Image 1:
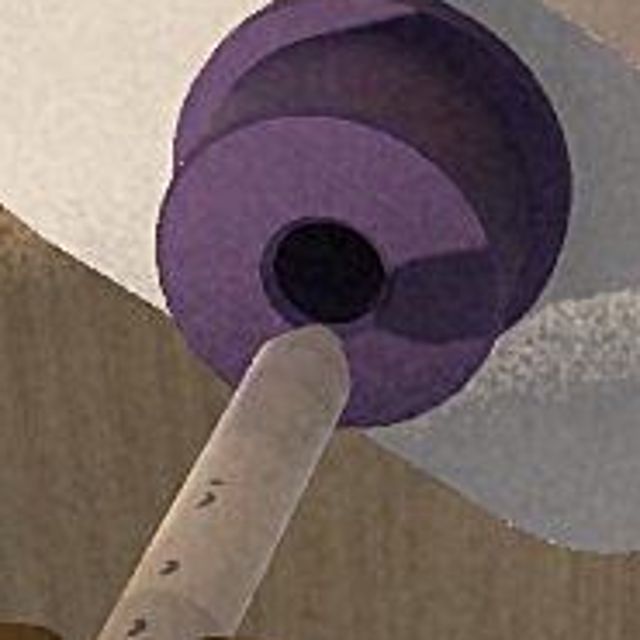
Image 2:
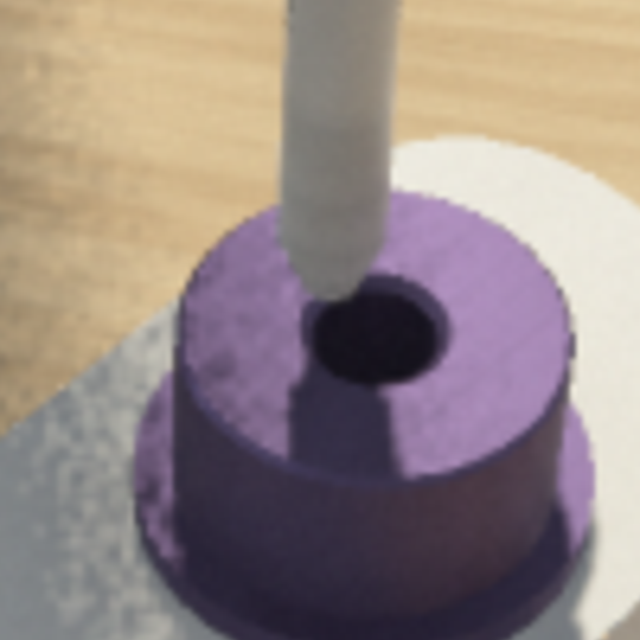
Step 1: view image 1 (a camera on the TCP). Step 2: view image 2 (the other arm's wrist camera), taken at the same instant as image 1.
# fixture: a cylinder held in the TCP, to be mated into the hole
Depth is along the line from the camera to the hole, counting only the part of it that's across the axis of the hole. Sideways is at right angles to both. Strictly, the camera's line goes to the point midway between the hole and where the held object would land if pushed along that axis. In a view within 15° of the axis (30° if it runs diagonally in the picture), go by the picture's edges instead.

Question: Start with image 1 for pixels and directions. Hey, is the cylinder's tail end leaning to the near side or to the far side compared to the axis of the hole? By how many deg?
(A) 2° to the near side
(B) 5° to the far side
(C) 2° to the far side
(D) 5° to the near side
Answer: C
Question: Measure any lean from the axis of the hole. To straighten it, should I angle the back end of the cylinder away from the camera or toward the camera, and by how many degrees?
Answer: Toward the camera, 2 degrees
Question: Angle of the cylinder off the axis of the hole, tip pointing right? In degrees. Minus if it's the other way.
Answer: +1
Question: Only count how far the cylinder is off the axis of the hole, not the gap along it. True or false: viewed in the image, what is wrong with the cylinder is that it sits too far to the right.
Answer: True
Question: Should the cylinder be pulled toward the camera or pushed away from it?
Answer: pulled
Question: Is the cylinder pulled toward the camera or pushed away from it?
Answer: pushed
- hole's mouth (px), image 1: [326, 278]
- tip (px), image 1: [318, 347]
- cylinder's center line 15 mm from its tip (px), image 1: [239, 498]
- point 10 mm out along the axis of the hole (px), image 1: [283, 368]
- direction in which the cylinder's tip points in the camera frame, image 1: [0.20, -0.63, 0.75]
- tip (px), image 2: [329, 279]
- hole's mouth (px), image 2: [375, 329]
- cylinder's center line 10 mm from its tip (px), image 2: [337, 132]
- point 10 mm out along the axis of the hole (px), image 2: [387, 192]
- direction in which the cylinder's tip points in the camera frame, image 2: [0.01, 0.62, 0.79]
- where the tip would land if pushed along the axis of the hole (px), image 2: [326, 324]
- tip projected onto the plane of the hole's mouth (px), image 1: [331, 318]
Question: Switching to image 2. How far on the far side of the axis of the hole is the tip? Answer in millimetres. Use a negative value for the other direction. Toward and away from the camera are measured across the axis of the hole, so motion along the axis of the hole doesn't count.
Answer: +0.1
